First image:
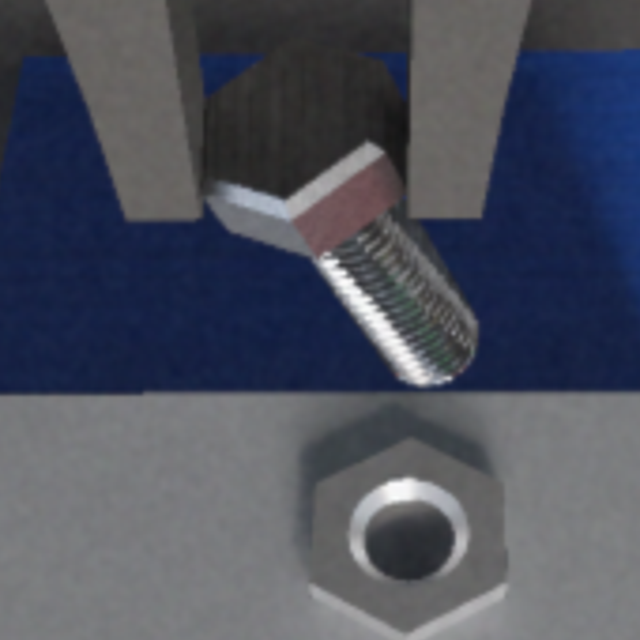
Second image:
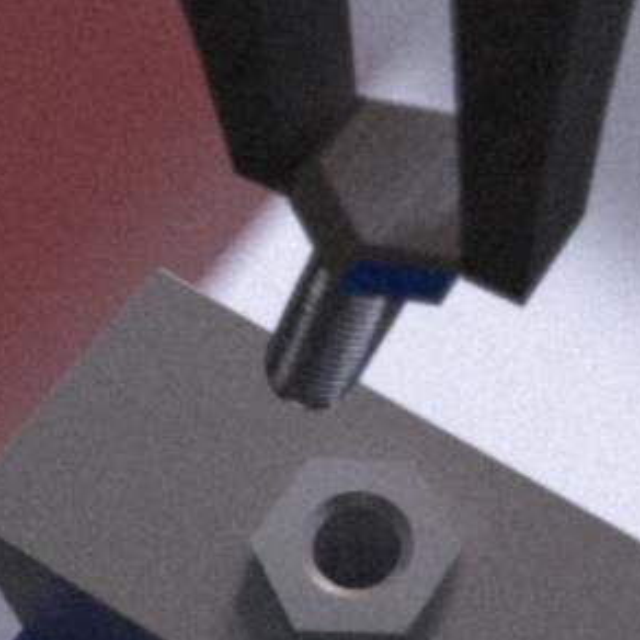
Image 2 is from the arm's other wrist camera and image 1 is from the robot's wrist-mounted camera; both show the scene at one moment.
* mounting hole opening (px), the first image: (408, 532)
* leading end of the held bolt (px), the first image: (432, 342)
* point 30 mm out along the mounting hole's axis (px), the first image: (393, 354)
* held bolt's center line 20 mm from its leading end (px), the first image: (345, 209)
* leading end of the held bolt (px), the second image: (309, 368)
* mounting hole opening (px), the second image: (356, 543)
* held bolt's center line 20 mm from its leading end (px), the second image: (371, 254)
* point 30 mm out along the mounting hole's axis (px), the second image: (341, 400)
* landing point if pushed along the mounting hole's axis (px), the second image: (330, 525)
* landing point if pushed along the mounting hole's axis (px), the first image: (442, 535)

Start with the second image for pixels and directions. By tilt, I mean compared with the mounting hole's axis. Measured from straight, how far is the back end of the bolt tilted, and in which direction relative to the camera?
6°, toward the camera

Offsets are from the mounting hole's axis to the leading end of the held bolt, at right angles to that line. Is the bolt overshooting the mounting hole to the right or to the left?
left

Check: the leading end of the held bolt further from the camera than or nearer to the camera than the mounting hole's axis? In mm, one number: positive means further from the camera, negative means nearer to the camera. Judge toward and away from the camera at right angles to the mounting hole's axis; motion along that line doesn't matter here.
2.2

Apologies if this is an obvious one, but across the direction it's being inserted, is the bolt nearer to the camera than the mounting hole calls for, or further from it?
further

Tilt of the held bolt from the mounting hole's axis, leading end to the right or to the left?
left

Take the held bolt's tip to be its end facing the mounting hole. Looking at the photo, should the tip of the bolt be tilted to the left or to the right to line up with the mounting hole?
To the right.

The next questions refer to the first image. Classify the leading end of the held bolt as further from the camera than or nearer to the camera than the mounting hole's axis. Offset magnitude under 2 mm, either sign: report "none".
none

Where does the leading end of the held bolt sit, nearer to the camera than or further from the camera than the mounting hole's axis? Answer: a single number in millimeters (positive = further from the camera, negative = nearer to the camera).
-0.5
